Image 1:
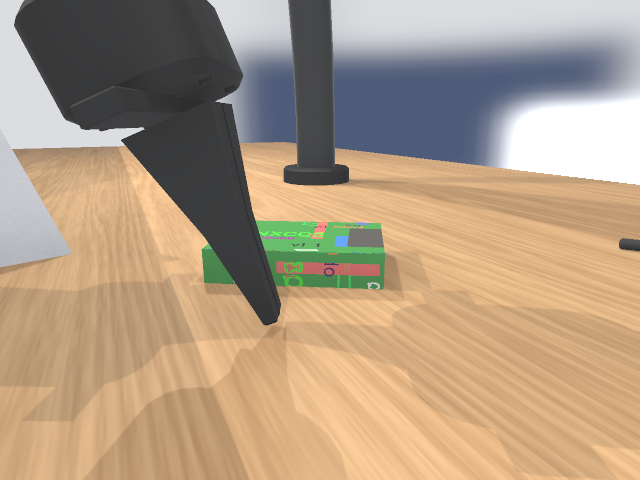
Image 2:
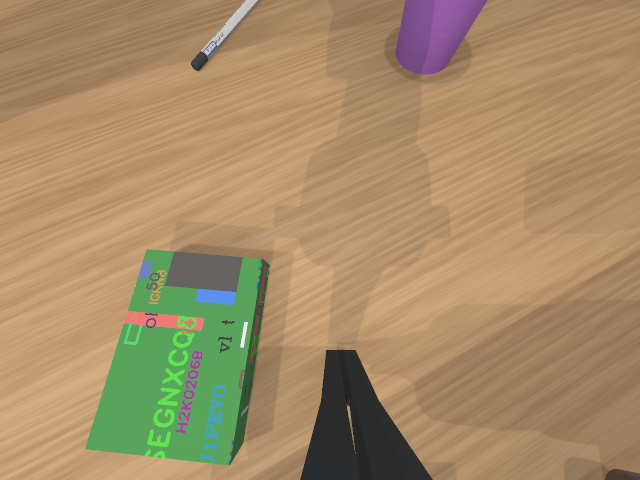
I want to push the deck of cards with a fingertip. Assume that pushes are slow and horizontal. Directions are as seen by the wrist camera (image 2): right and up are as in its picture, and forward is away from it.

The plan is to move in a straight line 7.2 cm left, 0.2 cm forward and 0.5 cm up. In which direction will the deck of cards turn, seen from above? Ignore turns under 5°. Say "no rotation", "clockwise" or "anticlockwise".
no rotation

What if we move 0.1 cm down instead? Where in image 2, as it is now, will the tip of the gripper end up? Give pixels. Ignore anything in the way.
[340, 354]

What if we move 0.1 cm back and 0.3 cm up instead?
[340, 349]

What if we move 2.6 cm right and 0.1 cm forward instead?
[387, 352]

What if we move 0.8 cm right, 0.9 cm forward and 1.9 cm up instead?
[353, 312]
